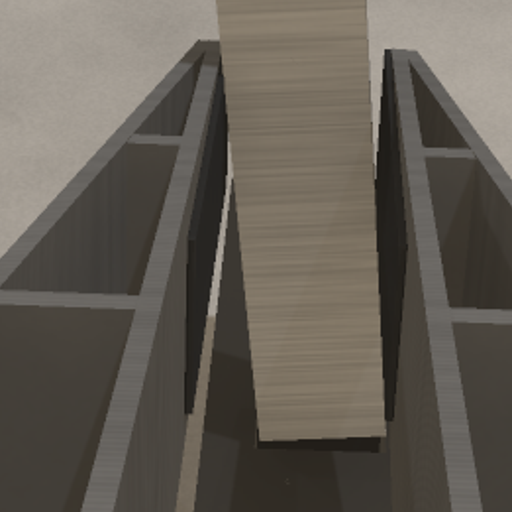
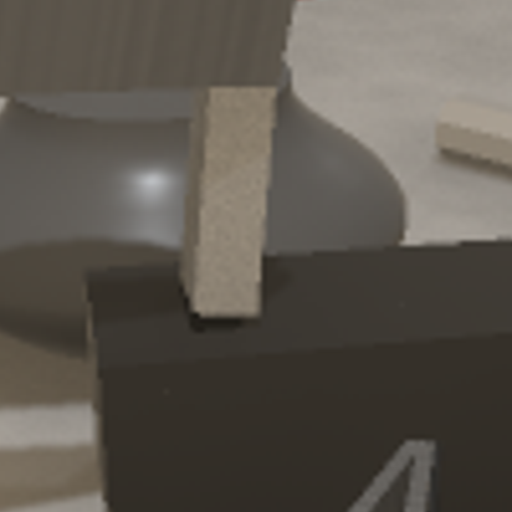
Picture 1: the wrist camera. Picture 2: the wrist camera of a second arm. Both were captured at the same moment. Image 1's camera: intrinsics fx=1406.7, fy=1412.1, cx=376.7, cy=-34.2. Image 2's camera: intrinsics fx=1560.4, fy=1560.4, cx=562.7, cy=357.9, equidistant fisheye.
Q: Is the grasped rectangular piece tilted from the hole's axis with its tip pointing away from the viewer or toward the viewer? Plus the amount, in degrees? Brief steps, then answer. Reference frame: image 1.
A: Tip at [323, 414]
50 mm back along its center line: [296, 47]
If it were straight, that would be at [346, 73]
The difference has a component of 27.0 px away from the viewer
At about 5.66 px/mm, that's 27.0 / 5.66 = 4.8 mm
Its tail end leans asin(4.8 / 50) = 6° that way, so its tip points toward the viewer
Final answer: 6° toward
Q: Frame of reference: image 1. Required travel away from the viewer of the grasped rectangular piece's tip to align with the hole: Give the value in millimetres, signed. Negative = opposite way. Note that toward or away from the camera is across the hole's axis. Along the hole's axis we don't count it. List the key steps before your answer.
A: Image 1: tip at [323, 414], hole at [321, 421]
Image 2: tip at [217, 294], hole at [217, 303]
Let g be the gap along the axis, d the offset away from image 1's camera, and s the offset to the right in image 1
s ≈ 0.2 mm
In image 1 it looks 0.8 mm out along the axis: 0.65 g + 0.76 d = 0.8
In image 2 it looks 1.1 mm out along the axis: 0.91 g + 0.04 d - 0.42 s = 1.1
Solving: g = 1.3 mm, d = -0.1 mm
Final answer: 0.1
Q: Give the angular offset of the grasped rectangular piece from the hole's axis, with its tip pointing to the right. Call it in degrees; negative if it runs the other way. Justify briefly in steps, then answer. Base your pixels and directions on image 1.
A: Tip at [323, 414]
50 mm back along its center line: [296, 47]
If it were straight, that would be at [346, 73]
The difference has a component of 52.4 px to the left
At about 9.74 px/mm, that's 52.4 / 9.74 = 5.4 mm
Its tail end leans asin(5.4 / 50) = 6° that way, so its tip points to the right
Final answer: 6
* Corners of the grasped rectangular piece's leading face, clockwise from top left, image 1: [263, 393], [384, 388], [386, 436], [259, 441]
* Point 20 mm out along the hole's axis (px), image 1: [329, 299]
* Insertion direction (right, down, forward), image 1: [-0.07, 0.85, 0.52]
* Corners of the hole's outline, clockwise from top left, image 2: [177, 281], [241, 276], [260, 326], [191, 332]
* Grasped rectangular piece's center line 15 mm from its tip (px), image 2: [225, 179]
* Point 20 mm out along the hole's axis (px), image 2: [215, 154]
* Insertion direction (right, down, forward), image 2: [-0.07, 0.89, 0.45]
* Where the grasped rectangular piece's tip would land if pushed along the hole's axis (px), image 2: [217, 304]
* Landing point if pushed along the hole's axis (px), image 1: [323, 421]
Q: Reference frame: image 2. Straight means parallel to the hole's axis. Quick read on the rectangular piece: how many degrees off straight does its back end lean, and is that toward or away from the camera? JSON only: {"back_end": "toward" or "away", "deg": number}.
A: {"back_end": "away", "deg": 7}
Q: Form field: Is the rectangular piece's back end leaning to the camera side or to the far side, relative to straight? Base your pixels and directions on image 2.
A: The back end leans 7° to the far side.
